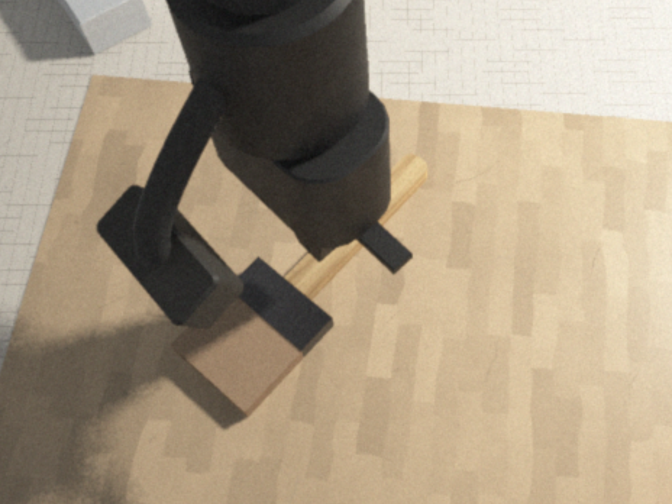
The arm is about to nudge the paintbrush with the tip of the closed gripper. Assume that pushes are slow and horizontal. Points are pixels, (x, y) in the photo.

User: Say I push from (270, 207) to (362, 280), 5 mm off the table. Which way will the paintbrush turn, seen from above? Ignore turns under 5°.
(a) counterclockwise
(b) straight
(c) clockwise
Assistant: c
